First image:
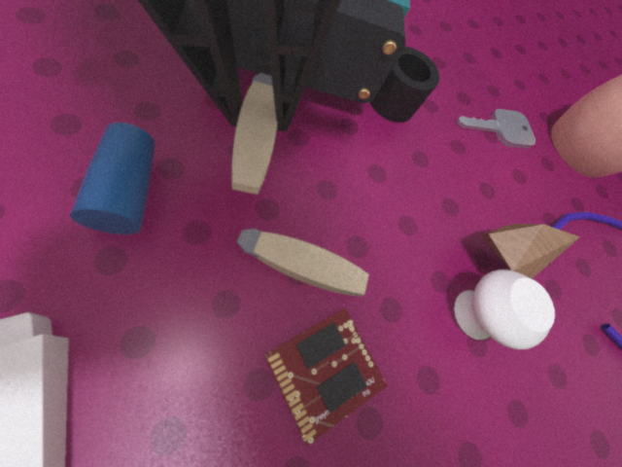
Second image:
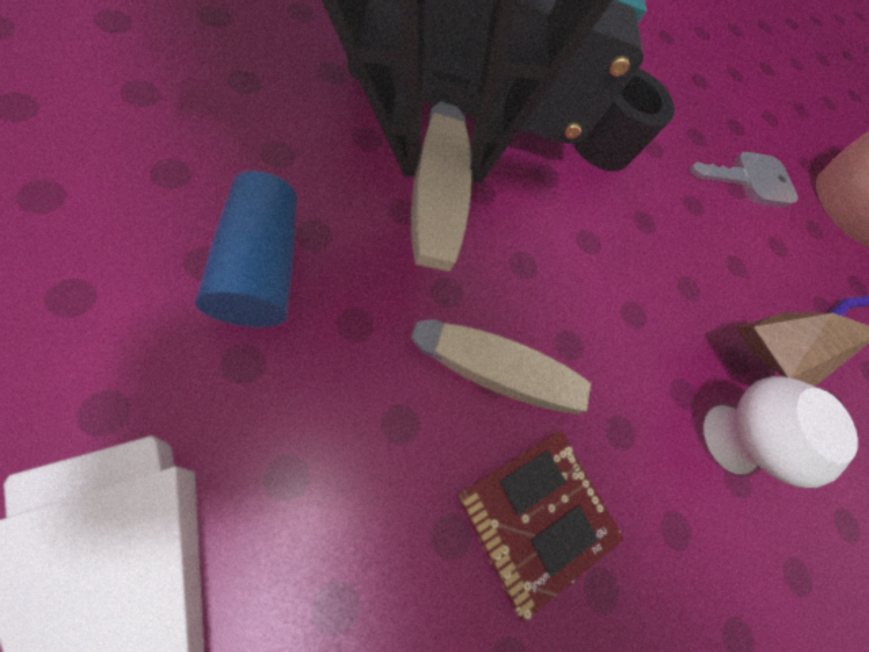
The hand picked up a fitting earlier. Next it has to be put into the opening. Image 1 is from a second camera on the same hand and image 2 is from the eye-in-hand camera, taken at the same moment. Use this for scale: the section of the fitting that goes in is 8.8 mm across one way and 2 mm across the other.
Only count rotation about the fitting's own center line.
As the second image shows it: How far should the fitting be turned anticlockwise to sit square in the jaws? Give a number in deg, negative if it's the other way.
+13
